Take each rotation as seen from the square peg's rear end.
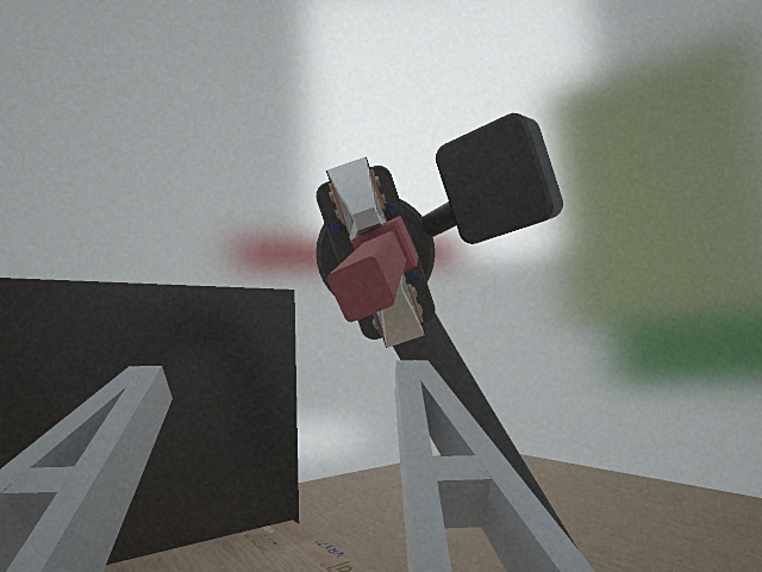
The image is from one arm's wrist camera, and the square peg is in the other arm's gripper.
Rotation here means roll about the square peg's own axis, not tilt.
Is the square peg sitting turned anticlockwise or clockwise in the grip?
Clockwise
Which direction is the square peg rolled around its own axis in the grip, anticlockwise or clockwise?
Clockwise
